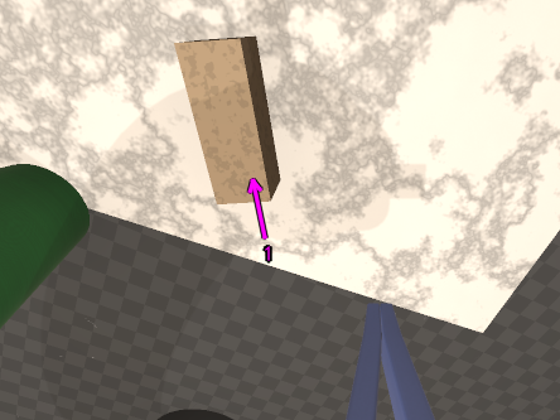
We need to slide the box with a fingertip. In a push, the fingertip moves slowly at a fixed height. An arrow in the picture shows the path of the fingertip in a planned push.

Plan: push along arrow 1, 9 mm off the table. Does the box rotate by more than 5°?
No.
